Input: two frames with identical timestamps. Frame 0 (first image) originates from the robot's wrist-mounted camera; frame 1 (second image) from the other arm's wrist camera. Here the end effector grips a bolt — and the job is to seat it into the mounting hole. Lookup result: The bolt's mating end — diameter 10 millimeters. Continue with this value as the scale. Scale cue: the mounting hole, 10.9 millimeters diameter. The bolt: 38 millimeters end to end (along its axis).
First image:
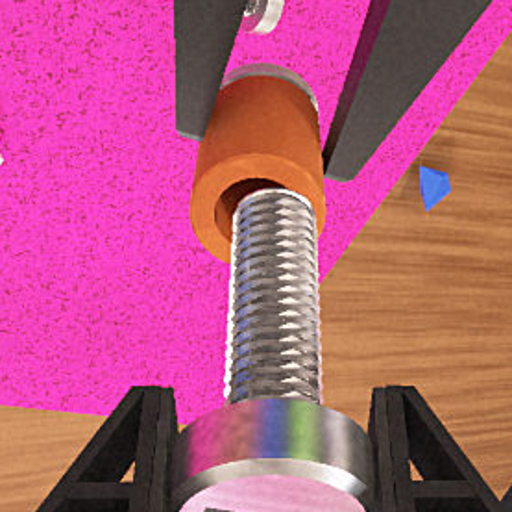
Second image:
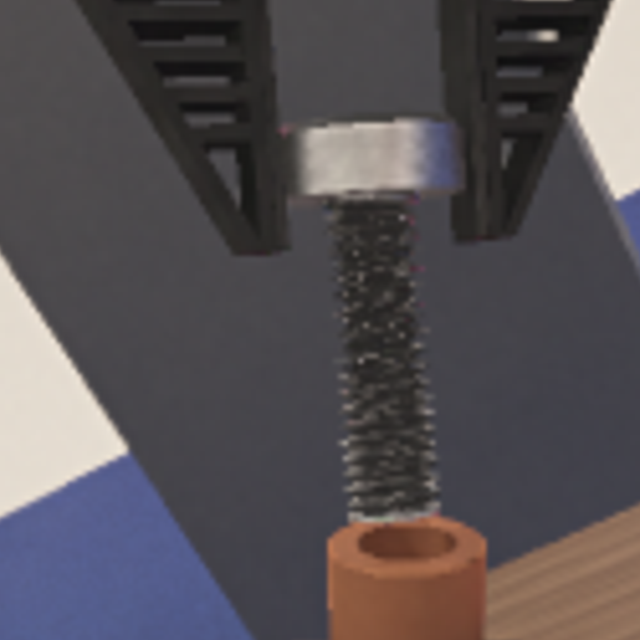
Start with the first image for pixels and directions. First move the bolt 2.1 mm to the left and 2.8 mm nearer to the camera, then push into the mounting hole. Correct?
No. That move goes the wrong way. Tilt the bolt's tail end 13° nearer to the camera, pivoting on its leading end. Move the bolt 2.1 mm to the left and 2.8 mm further from the camera. Then slide it straight in.
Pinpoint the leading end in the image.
x=275, y=214
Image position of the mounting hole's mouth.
x=257, y=215
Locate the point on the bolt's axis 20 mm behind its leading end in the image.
x=273, y=353
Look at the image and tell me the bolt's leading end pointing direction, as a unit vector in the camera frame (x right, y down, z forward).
[-0.02, -0.66, 0.75]
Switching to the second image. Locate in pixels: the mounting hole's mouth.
x=407, y=542
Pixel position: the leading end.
x=394, y=516
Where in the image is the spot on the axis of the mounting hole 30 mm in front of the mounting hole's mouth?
x=406, y=256
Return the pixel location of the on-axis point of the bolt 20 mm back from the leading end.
x=379, y=319
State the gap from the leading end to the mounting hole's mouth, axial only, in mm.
4.2
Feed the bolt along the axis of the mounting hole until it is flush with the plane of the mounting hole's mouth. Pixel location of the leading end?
x=395, y=553
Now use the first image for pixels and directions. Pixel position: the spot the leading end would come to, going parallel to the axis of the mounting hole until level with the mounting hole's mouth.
x=275, y=196
